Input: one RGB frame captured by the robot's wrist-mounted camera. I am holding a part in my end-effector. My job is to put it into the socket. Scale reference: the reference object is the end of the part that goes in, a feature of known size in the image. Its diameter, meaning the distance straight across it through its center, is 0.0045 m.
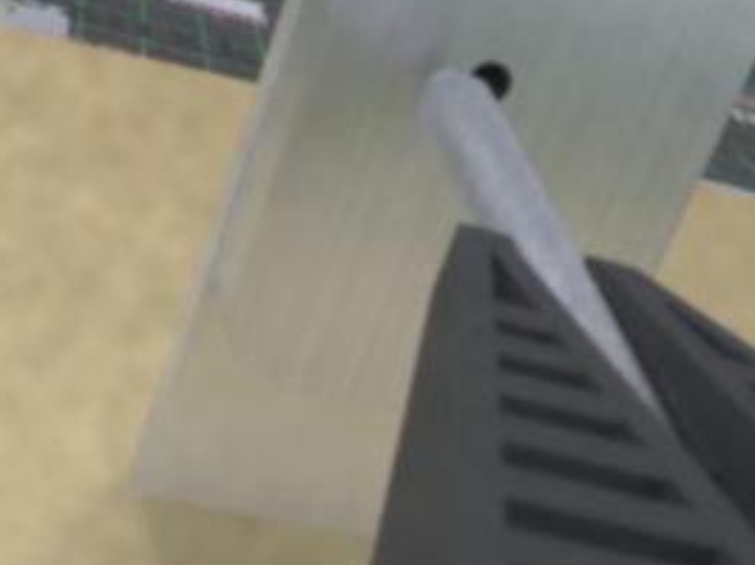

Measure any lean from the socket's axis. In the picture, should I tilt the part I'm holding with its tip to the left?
Yes
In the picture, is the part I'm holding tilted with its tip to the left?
No
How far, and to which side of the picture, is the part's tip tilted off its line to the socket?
5° to the right
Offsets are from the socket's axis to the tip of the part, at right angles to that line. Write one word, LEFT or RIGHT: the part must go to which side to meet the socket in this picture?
RIGHT
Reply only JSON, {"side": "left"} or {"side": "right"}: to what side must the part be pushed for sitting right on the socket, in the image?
{"side": "right"}
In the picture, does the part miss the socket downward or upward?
It misses upward in the picture.
